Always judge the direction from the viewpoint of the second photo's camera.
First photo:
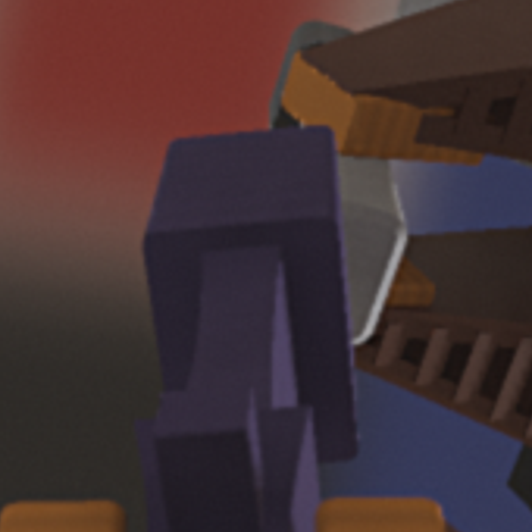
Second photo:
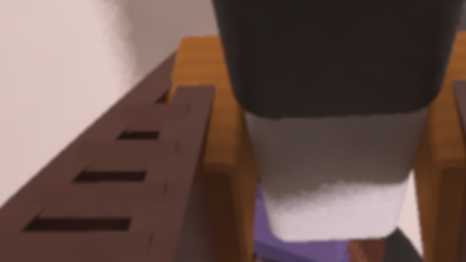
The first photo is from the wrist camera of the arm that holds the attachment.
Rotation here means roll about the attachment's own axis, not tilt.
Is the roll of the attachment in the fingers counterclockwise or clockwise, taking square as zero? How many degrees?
Clockwise, 7°
